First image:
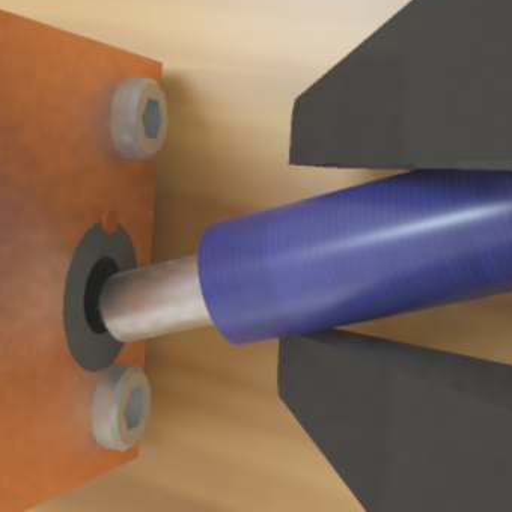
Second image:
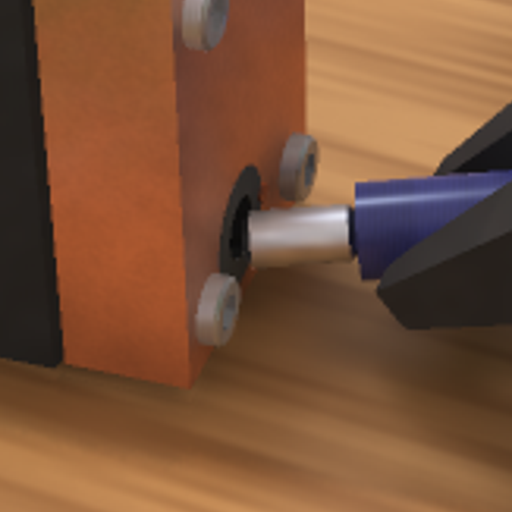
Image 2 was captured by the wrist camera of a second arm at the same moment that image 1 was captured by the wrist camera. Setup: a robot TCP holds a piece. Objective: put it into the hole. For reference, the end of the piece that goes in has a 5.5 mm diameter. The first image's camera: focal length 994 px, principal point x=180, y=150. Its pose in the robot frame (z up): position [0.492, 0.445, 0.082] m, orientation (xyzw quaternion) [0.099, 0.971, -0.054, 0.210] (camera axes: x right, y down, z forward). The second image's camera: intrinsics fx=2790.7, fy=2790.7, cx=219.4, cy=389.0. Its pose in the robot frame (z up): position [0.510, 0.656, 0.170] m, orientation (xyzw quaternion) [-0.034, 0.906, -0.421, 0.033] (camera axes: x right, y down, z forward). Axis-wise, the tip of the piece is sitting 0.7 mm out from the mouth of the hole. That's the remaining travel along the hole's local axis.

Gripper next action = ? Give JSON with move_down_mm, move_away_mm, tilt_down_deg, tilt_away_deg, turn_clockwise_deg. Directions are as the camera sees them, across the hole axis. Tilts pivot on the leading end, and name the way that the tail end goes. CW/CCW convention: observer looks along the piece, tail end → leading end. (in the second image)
{"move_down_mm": -1.1, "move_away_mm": 0.6, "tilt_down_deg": 15, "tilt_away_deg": -10, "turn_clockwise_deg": 0}

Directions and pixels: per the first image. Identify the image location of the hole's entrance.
x=102, y=294

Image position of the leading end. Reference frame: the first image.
x=113, y=309

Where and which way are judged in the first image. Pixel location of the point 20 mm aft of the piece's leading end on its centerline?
x=339, y=258

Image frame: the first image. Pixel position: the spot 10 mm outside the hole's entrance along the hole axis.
x=217, y=307

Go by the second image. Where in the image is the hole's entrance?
x=240, y=227

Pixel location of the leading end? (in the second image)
x=243, y=240

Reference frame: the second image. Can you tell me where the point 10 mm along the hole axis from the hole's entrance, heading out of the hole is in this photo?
x=340, y=246

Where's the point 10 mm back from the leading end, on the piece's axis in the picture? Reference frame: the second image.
x=348, y=232

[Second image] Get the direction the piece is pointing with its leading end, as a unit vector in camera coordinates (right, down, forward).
[-0.99, 0.07, 0.12]

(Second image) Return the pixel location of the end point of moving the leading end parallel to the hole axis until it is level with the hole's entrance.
x=236, y=239

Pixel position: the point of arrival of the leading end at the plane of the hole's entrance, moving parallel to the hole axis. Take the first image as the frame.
x=105, y=309

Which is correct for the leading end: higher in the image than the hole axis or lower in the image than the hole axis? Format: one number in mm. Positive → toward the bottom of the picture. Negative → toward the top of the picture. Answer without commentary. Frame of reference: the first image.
1

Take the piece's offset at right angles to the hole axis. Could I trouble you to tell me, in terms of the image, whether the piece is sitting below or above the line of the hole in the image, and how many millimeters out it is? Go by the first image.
Below, 1 mm
